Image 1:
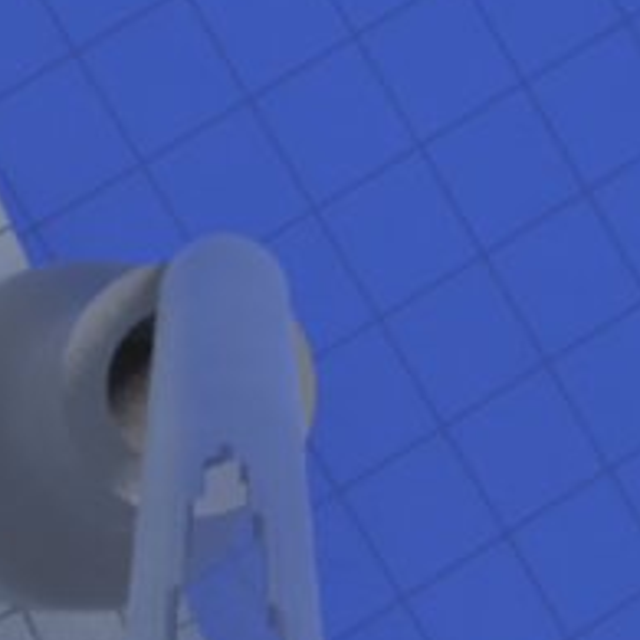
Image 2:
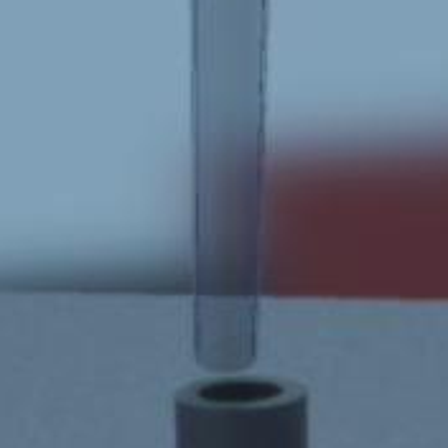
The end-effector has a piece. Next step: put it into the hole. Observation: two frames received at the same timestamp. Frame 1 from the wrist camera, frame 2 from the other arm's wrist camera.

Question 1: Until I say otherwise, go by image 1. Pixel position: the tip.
(223, 297)

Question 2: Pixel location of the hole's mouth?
(188, 388)

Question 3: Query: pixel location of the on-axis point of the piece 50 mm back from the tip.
(223, 471)

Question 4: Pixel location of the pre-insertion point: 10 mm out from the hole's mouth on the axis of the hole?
(210, 377)

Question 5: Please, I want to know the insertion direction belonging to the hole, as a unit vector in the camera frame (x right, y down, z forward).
[-0.16, -0.03, 0.99]

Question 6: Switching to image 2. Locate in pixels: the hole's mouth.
(239, 391)

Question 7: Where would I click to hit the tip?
(225, 356)

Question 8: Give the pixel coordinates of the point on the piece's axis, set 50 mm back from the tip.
(229, 14)

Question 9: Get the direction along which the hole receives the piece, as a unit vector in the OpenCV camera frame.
[0.07, 0.95, 0.30]

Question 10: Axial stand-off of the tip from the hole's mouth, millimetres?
4.0 mm

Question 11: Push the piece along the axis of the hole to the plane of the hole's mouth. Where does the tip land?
(226, 381)

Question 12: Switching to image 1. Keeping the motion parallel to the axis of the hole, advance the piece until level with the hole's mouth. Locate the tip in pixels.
(215, 303)

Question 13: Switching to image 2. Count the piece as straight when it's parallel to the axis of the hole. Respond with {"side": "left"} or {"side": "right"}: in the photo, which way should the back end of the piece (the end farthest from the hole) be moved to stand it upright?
{"side": "left"}

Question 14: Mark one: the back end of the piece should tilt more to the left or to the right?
left

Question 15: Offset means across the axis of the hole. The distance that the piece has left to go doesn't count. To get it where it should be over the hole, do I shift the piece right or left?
right

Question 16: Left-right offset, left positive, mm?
2.0 mm

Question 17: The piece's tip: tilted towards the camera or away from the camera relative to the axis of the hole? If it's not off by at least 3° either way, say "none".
Away

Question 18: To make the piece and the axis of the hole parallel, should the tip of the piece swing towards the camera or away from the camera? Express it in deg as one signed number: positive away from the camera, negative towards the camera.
-20

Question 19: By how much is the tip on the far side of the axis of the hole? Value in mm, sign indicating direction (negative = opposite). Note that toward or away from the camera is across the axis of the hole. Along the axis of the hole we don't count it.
6.5

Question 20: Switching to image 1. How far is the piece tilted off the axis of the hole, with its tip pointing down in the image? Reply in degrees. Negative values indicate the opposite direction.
-18

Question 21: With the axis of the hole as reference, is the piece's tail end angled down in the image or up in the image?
Down

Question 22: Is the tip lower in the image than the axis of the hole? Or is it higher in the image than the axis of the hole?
Higher

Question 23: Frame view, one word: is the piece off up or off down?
up
